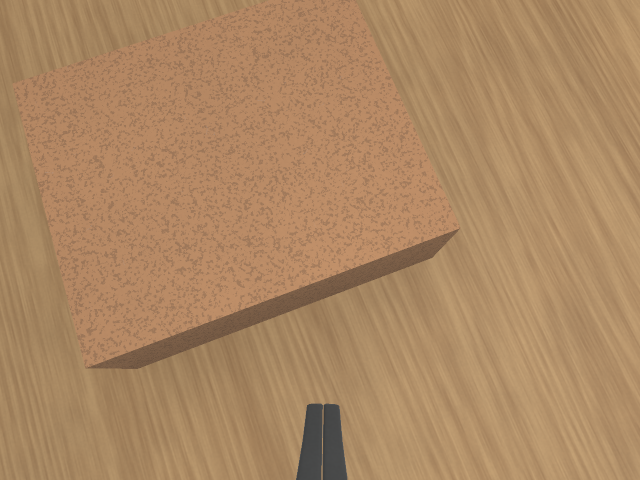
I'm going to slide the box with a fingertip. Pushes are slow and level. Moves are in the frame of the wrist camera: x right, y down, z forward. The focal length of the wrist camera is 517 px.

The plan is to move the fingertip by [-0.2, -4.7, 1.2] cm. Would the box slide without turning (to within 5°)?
No
